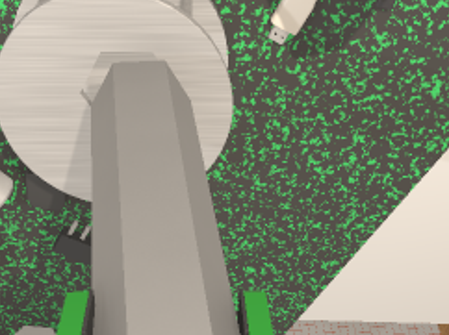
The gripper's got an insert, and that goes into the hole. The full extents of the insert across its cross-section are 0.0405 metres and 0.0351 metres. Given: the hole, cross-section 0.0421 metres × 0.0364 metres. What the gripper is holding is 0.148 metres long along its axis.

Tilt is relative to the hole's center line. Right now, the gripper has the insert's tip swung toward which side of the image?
Left

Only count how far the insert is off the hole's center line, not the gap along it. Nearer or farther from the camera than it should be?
nearer

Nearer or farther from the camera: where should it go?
farther

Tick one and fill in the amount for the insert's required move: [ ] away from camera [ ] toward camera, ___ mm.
Away from camera, 5 mm

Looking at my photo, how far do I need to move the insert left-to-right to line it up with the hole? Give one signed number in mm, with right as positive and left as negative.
-5 mm

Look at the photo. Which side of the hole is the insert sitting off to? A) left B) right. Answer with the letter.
B

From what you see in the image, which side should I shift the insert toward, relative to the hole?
The left
